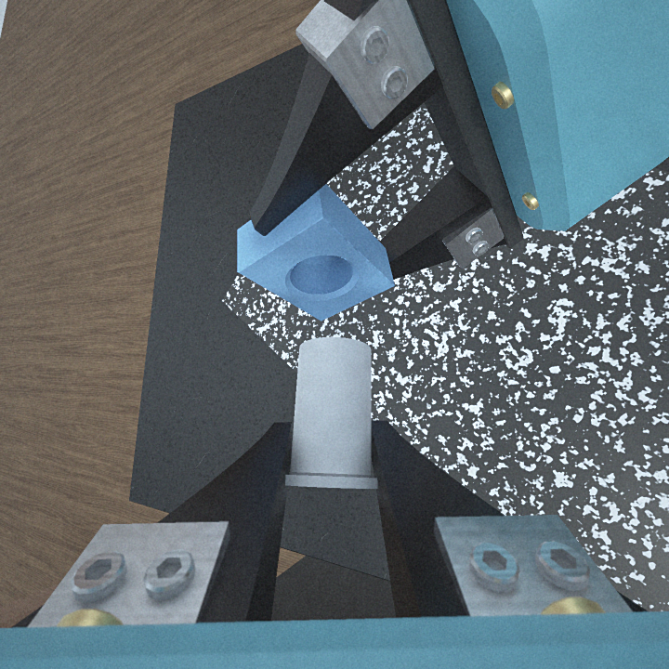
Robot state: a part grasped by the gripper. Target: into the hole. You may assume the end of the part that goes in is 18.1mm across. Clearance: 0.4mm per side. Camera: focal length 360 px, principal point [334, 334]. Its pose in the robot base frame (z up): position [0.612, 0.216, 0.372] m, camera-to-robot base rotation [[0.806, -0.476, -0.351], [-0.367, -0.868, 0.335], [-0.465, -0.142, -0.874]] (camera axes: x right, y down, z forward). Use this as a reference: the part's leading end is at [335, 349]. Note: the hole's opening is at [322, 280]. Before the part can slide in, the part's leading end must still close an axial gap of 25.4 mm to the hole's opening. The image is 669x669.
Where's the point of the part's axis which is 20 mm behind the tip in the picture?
[332, 430]

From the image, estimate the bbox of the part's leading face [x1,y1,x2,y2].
[299, 337, 370, 360]

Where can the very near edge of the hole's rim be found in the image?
[319, 259]

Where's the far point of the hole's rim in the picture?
[324, 297]

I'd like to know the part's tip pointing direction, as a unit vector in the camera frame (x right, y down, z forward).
[0.04, -0.93, 0.37]

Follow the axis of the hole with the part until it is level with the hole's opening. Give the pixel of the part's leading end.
[324, 270]

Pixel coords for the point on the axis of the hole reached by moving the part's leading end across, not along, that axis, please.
[332, 357]

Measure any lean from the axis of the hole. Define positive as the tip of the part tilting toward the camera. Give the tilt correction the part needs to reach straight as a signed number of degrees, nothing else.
-6

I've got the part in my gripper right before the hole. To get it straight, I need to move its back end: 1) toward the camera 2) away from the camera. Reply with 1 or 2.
1

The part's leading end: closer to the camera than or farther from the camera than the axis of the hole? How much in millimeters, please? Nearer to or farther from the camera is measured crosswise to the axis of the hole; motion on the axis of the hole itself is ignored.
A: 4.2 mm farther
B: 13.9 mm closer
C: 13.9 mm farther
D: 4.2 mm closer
D

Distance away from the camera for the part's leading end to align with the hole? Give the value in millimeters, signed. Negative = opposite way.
4.2

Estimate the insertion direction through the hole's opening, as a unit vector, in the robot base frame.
[0.15, 0.96, -0.23]

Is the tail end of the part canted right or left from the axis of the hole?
left

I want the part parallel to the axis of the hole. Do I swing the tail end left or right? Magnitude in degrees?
10° right

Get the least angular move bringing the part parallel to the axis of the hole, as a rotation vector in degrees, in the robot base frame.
[-1, 3, 11]

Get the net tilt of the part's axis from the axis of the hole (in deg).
11
